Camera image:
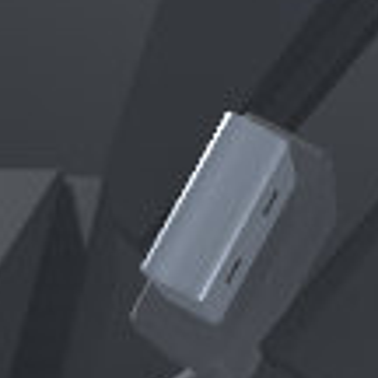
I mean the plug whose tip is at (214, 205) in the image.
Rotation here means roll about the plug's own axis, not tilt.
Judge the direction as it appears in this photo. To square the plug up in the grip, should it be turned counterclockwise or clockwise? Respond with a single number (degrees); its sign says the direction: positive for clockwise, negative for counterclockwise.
12
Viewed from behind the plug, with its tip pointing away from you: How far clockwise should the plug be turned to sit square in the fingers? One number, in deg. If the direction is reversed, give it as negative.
-12
